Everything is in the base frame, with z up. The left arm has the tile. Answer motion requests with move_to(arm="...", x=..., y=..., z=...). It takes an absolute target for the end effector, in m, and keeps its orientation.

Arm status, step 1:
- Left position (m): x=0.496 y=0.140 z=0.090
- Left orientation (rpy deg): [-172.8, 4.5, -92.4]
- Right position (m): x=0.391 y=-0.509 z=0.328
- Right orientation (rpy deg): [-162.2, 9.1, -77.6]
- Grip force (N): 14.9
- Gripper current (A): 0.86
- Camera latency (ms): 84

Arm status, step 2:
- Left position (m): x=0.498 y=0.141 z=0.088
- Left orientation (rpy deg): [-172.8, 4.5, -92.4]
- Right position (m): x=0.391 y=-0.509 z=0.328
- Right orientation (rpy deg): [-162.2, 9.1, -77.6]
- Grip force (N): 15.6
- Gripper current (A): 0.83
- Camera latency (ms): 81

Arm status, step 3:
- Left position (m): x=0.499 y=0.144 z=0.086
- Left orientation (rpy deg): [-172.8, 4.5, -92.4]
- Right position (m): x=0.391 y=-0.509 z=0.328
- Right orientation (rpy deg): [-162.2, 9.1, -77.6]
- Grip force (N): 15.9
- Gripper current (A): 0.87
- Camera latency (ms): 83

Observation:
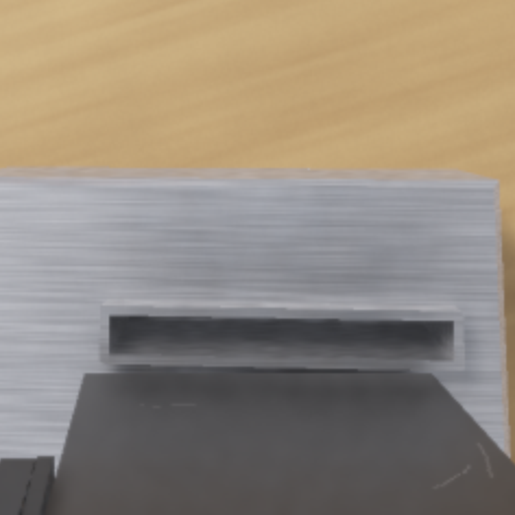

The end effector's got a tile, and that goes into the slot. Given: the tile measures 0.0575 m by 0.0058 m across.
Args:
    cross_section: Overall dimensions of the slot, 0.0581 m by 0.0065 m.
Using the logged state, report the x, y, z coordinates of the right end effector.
x=0.391 y=-0.509 z=0.328
